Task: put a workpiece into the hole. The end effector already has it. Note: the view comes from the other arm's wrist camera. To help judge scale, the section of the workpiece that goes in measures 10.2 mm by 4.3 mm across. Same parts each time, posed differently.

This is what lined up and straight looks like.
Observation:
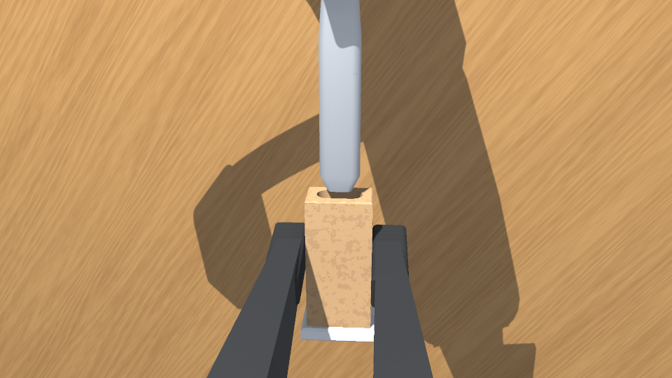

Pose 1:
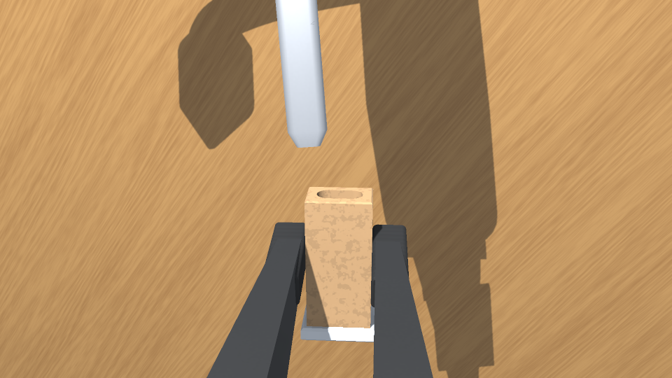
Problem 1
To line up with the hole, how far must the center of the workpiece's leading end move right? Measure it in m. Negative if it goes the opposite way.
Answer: 0.008
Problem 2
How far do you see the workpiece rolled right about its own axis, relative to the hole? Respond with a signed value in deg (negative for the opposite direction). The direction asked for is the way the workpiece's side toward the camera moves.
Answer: -1
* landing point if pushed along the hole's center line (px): (309, 188)

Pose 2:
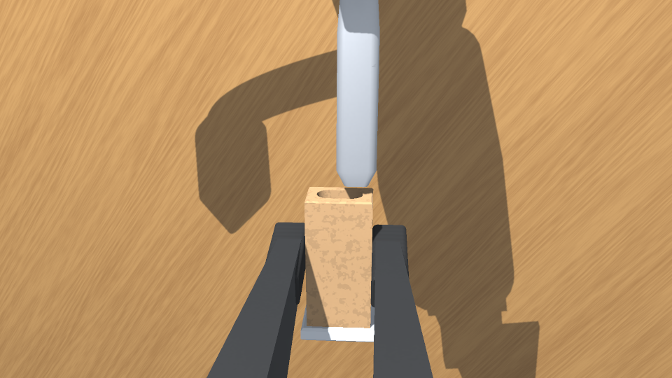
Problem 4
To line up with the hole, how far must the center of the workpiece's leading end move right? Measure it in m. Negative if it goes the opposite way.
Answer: -0.004
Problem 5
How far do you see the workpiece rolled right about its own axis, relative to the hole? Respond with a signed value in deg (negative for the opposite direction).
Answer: 1
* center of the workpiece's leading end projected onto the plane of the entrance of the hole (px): (355, 194)
